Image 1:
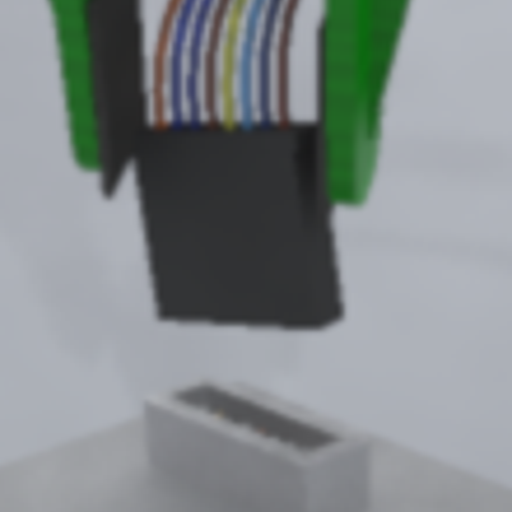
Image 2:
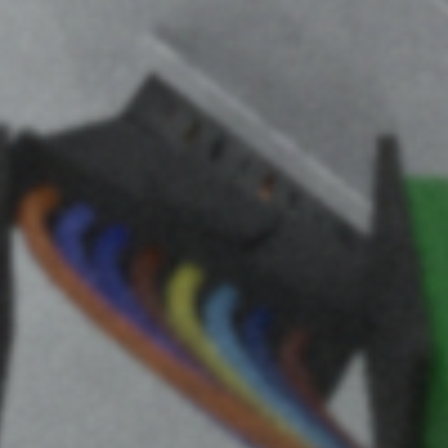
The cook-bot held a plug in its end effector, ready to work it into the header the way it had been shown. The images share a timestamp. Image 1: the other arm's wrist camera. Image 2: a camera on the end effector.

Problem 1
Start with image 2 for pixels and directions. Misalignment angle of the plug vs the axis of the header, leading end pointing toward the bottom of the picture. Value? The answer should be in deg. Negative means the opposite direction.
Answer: 6

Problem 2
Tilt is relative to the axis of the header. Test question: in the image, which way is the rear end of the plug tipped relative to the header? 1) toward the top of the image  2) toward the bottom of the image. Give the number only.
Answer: 1

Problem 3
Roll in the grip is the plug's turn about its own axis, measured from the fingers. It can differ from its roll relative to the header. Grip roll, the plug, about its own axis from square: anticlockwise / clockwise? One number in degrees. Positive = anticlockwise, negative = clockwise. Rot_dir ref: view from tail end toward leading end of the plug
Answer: -26

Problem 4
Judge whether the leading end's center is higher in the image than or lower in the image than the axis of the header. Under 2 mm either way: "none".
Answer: none

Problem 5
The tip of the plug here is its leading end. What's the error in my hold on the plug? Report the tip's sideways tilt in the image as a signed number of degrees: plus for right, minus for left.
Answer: 7°

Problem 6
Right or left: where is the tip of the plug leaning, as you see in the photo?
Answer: right

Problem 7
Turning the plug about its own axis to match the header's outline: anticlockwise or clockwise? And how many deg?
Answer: 10 degrees clockwise
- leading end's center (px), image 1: x=249, y=321
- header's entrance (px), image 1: x=254, y=416
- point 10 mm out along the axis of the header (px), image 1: x=250, y=333
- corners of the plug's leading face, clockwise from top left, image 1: x=157, y=321, x=186, y=310, x=345, y=320, x=317, y=332
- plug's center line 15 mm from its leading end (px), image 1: x=230, y=186
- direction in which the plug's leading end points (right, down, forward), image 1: [0.11, 0.93, 0.35]
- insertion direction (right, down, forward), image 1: [0.01, 0.89, 0.46]
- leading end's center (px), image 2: x=240, y=223
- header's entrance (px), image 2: x=250, y=190
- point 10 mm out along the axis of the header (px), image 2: x=242, y=218
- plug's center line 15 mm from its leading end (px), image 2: x=195, y=251
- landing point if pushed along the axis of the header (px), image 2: x=250, y=190
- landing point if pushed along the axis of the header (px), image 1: x=253, y=417
